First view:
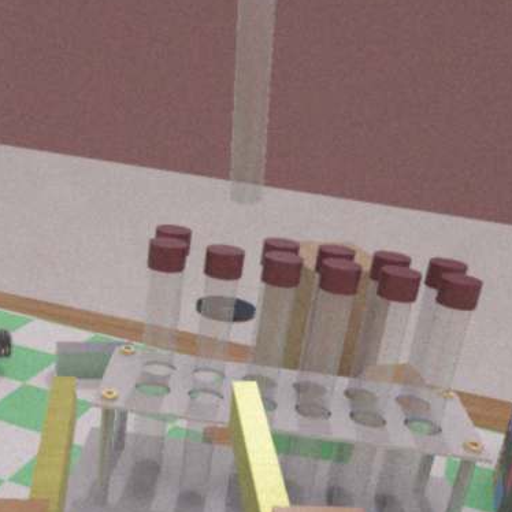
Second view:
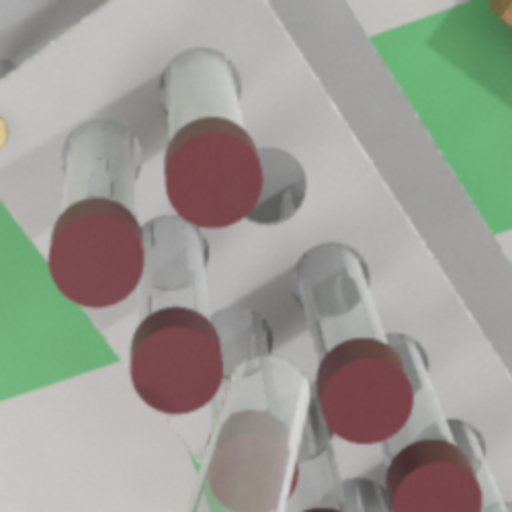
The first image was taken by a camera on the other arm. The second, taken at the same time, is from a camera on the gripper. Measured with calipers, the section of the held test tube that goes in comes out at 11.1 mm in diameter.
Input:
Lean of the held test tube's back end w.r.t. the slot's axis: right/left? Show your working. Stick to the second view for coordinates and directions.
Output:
Tip at [269, 390]
30 mm back along its center line: [243, 485]
If it were straight, that would be at [285, 482]
The difference has a component of 42.4 px left
At about 8.35 px/mm, that's 42.4 / 8.35 = 5.1 mm
Its back end leans asin(5.1 / 30) = 10° that way, so its tip points right
Final answer: Left

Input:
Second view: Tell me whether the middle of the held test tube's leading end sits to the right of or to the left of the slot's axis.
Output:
Left

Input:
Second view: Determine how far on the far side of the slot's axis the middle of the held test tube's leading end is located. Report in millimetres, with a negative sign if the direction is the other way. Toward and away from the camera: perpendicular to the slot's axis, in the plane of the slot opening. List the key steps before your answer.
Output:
The second view: tip at [269, 390], slot at [266, 187]
The first view: tip at [245, 199], slot at [208, 374]
Let g be the gap along the axis, d the offset away from the second view's camera, and s the offset to the right in the second view
s ≈ -5.8 mm
In the second view it looks 26.0 mm out along the axis: 0.27 g + 0.96 d + 0.03 s = 26.0
In the first view it looks 61.5 mm out along the axis: 0.91 g - 0.15 d + 0.38 s = 61.5
Solving: g = 71.2 mm, d = 7.2 mm
Final answer: 7.2
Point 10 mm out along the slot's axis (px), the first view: [211, 351]
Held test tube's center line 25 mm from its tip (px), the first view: [250, 126]
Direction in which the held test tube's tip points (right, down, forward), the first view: [0.01, 0.85, 0.53]
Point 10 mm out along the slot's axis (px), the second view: [270, 203]
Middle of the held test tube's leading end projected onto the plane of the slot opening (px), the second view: [241, 235]
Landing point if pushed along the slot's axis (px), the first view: [219, 384]
